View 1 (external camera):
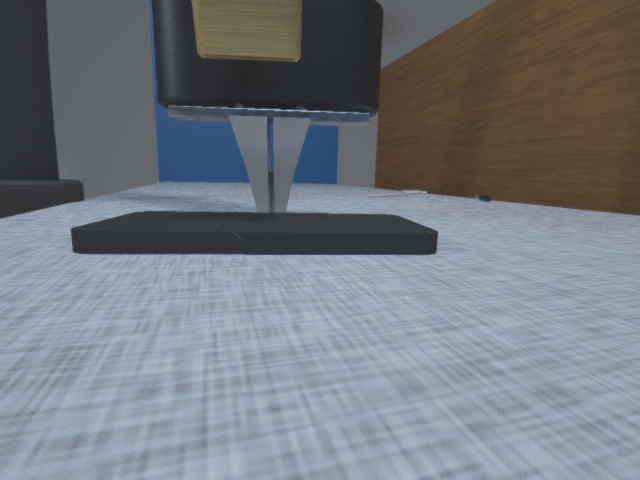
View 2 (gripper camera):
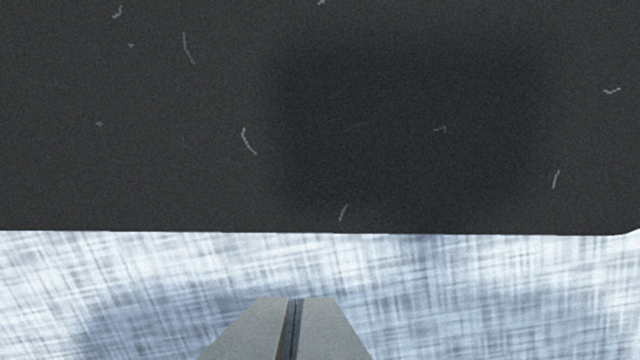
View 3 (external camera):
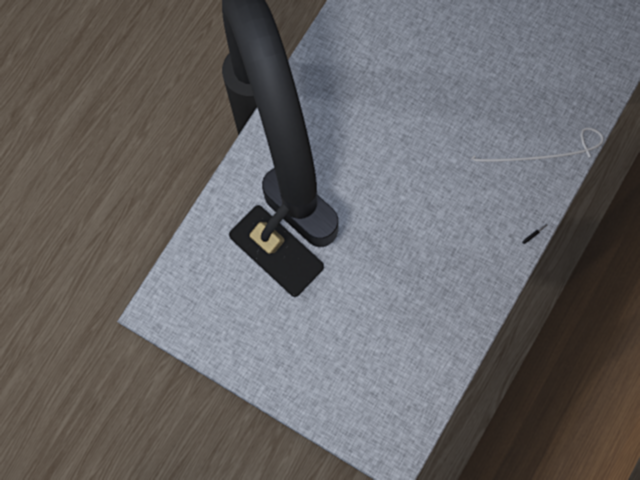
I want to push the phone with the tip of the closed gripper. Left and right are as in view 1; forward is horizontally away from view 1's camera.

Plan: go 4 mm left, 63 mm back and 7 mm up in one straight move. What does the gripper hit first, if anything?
The phone
